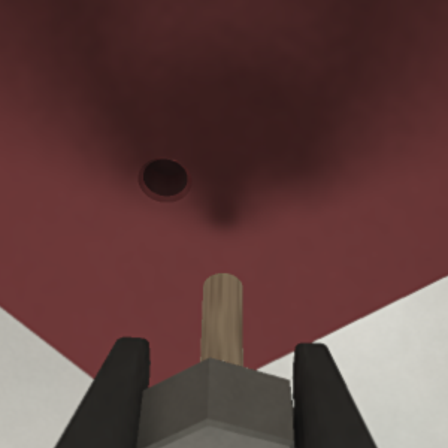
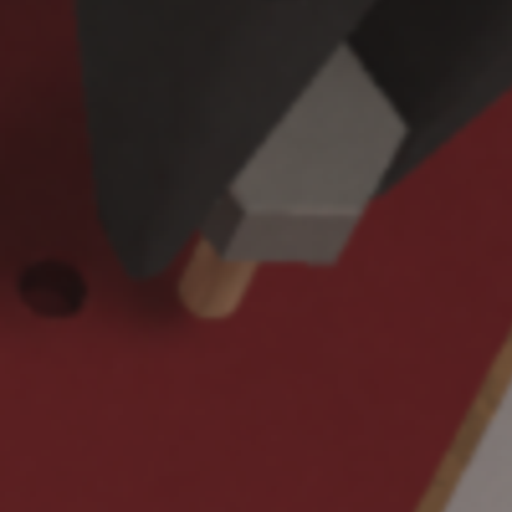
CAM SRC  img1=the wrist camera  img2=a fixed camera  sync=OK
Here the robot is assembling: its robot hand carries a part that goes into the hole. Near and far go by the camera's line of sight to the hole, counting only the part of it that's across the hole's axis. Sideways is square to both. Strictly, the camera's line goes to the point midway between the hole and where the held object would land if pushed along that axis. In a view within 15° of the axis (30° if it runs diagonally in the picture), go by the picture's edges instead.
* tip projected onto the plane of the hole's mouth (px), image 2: (185, 347)
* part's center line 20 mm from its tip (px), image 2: (264, 183)
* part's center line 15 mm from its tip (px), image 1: (221, 369)
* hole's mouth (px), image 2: (54, 284)
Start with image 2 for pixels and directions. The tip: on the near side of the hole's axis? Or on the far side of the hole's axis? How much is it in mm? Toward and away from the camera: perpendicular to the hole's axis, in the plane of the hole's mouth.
1.2 mm to the near side
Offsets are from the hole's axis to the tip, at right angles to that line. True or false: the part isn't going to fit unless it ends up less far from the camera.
False
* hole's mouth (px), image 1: (165, 180)
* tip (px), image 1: (222, 287)
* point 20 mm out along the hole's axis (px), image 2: (97, 173)
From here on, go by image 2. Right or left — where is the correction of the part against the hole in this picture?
Left
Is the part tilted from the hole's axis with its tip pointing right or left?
left
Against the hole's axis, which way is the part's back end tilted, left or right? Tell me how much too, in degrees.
1.8 deg right
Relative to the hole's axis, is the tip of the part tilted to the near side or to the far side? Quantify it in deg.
0.9 deg to the far side
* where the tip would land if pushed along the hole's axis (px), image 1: (224, 241)
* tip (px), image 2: (209, 291)
